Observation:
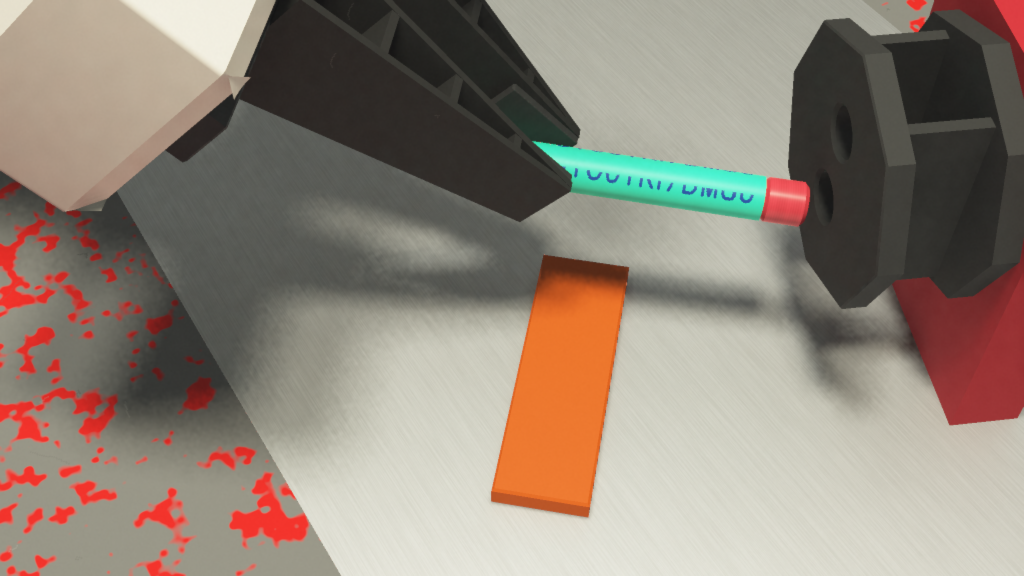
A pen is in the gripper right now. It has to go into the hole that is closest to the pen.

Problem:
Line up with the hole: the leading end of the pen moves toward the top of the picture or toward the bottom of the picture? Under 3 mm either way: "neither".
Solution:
neither
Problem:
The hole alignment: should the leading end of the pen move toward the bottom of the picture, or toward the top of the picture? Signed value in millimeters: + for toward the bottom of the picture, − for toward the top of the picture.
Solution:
-1.5
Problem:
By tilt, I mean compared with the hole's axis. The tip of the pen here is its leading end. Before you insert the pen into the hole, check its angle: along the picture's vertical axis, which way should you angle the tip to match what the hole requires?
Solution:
Up
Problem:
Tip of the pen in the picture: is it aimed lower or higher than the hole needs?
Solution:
lower
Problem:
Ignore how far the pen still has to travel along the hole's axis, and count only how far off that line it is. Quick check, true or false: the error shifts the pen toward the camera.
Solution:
False
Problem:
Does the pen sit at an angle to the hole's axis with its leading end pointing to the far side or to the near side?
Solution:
near side
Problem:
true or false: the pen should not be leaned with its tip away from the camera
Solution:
false
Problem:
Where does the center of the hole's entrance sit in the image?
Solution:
(823, 196)
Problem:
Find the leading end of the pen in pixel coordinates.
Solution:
(805, 205)
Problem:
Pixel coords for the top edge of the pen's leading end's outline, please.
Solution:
(808, 187)
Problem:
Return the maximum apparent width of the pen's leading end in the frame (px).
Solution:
36 px
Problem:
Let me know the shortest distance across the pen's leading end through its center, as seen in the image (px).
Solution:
6 px
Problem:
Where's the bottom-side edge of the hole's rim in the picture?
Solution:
(825, 222)
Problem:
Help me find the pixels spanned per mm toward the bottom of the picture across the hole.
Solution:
4.4
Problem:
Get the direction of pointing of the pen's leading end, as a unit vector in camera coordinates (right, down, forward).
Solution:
[0.99, 0.15, -0.03]
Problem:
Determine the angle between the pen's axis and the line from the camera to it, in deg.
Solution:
80.1°
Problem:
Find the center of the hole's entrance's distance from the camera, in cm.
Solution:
31.2 cm
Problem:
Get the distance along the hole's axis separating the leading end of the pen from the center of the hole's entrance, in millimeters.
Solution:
3.9 mm
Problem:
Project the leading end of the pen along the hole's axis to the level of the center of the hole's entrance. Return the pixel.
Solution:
(821, 203)
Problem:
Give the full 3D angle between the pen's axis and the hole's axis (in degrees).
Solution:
15.9°
